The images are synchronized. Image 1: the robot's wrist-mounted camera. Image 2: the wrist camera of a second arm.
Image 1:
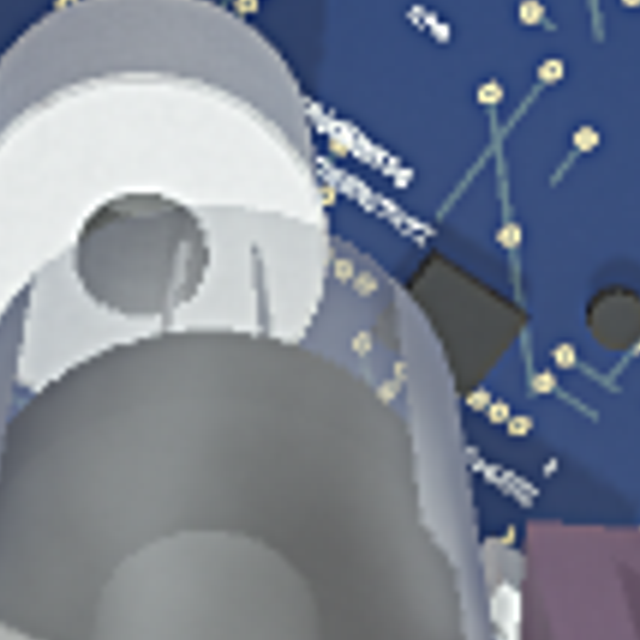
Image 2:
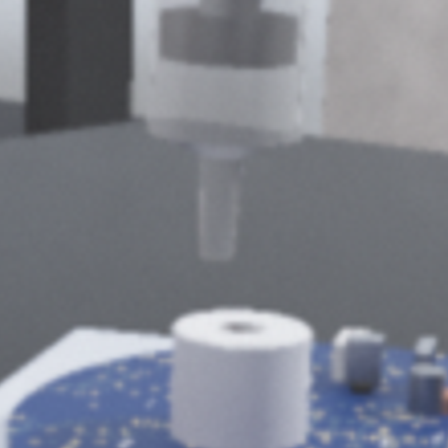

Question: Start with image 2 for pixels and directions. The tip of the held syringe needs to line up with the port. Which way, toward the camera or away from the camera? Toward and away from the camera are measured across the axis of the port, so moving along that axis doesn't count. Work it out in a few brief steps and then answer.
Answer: Image 2: tip at (216, 256), port at (242, 327)
Image 1: tip at (217, 274), port at (141, 255)
Let g be the gap along the axis, d the offset away from image 2's camera, and s the offset to the right in image 2
s ≈ -4.0 mm
In image 2 it looks 9.8 mm out along the axis: 0.97 g + 0.25 d = 9.8
In image 1 it looks 3.7 mm across the axis (right is positive): 0.93 d - 0.37 s = 3.7
Solving: g = 9.5 mm, d = 2.4 mm
Answer: toward
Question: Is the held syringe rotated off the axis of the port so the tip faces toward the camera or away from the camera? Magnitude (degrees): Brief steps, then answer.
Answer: If it were straight, the held syringe would be seen about 78° from end-on
It's seen about 76° from end-on
Its tail end leans 78 - 76 = 2° toward the camera, so its tip points away from the camera
Answer: away, 2°
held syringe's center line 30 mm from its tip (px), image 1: (208, 585)
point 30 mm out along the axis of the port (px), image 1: (140, 527)
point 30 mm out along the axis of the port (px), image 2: (250, 113)
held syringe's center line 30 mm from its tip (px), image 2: (228, 40)
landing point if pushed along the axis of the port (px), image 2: (214, 322)
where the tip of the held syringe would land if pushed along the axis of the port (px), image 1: (213, 203)
